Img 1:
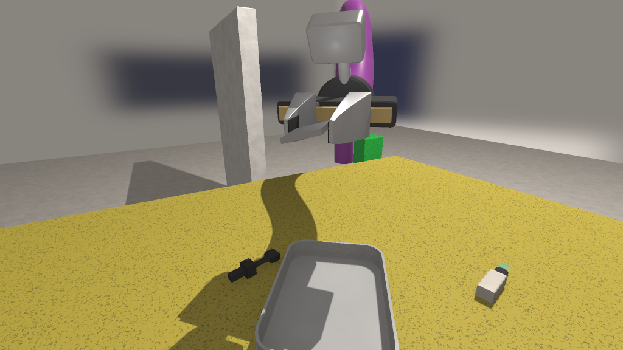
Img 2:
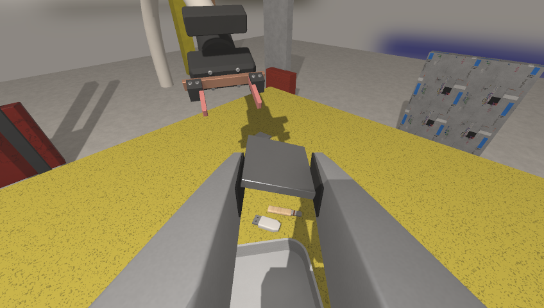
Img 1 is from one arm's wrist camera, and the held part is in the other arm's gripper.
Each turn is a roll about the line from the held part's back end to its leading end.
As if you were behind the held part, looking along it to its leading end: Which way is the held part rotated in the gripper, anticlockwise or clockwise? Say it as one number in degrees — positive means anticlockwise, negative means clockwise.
-14.9

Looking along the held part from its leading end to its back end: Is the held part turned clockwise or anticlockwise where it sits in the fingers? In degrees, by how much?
14.9° anticlockwise

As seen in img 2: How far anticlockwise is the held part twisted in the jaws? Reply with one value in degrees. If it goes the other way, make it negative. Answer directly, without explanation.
-14.9

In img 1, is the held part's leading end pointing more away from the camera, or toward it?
Toward
